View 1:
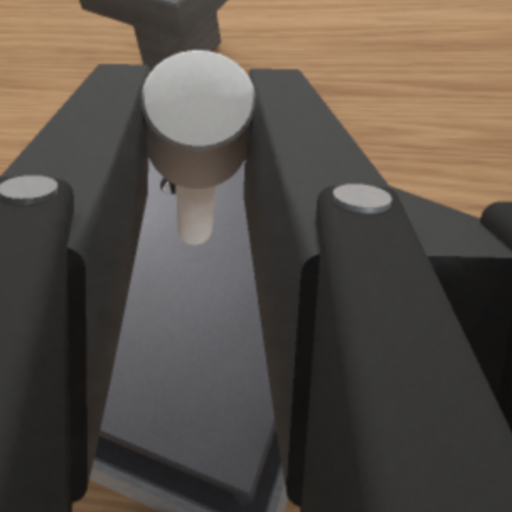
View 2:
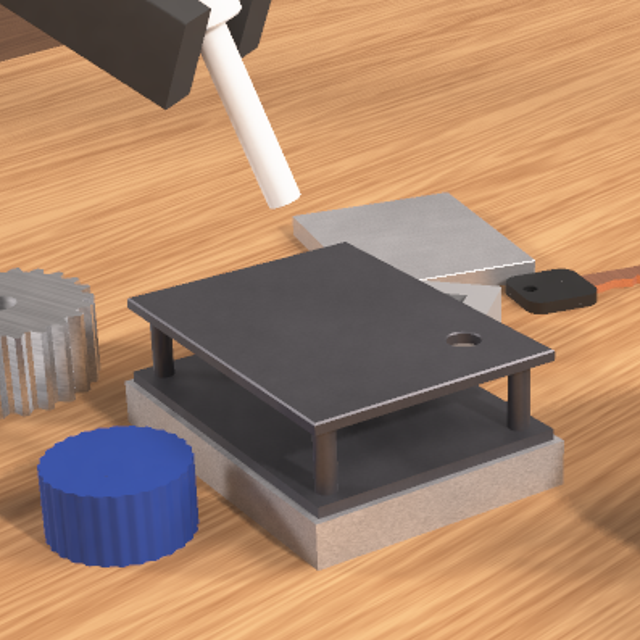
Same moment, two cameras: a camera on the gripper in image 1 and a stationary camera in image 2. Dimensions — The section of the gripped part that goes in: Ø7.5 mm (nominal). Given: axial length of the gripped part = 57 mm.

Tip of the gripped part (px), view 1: (194, 227)
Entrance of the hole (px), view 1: (174, 183)
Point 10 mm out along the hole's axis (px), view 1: (167, 159)
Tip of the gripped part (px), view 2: (284, 200)
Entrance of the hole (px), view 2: (463, 339)
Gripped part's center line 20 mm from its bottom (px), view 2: (248, 118)
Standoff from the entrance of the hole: 29.0 mm
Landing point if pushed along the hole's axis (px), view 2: (290, 322)
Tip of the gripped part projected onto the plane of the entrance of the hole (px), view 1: (212, 301)

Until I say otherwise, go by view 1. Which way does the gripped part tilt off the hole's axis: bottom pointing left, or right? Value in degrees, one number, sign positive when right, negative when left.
-5

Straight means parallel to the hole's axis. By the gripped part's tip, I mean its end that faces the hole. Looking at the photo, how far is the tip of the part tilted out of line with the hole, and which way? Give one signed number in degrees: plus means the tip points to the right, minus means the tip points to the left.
-5°

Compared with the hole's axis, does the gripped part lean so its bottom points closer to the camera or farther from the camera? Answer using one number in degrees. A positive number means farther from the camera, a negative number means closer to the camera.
20

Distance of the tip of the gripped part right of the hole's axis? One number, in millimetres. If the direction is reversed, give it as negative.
2.3

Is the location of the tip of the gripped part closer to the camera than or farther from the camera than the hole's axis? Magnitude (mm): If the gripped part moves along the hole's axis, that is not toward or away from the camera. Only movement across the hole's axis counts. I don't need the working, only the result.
40.3 mm closer

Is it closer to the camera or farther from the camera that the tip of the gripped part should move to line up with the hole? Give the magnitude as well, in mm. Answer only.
40.3 mm farther

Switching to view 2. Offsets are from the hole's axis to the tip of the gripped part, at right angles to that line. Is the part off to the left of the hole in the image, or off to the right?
It's off to the left.

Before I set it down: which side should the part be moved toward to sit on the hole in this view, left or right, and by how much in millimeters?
Right, 38.4 millimeters
